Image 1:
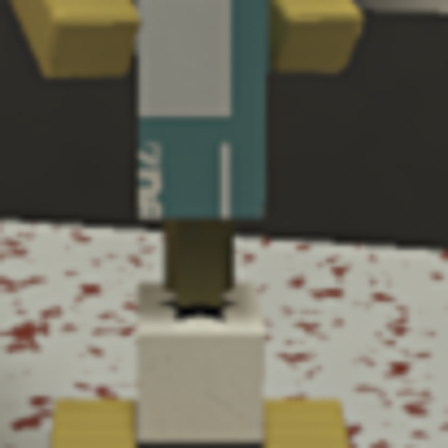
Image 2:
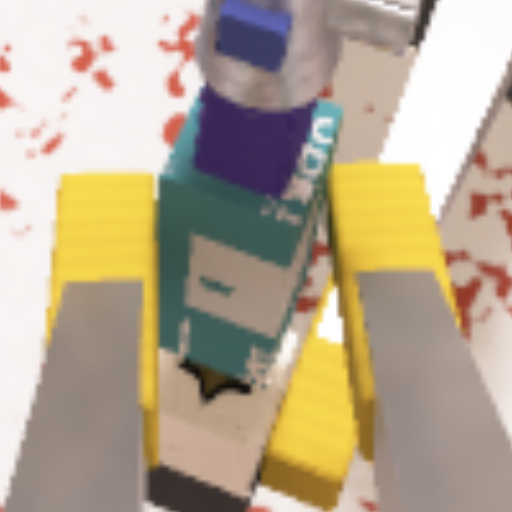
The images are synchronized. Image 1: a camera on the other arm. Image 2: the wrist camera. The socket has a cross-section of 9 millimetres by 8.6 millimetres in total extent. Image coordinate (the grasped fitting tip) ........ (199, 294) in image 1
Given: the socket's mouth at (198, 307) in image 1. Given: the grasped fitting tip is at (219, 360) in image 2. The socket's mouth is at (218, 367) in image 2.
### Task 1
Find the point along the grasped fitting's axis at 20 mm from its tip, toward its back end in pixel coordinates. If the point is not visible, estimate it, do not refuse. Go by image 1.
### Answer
(200, 116)
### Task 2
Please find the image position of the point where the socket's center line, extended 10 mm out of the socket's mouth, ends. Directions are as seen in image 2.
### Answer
(225, 322)
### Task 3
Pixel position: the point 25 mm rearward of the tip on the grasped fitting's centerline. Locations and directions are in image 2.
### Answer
(238, 240)
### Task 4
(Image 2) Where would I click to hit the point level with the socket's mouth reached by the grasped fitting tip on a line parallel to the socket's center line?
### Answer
(218, 367)
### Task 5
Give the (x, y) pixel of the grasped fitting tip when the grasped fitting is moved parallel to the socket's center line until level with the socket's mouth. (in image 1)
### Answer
(199, 307)
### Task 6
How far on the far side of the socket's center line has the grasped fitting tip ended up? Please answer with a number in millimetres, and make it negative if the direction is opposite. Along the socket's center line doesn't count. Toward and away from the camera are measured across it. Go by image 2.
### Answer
0.0
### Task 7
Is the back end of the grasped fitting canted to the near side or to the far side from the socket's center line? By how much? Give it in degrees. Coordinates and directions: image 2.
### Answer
0.2° to the near side
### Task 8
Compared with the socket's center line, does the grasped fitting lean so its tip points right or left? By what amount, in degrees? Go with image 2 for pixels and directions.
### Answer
0.0°
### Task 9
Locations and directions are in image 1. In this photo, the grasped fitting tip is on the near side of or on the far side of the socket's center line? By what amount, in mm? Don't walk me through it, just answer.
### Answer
0.0 mm
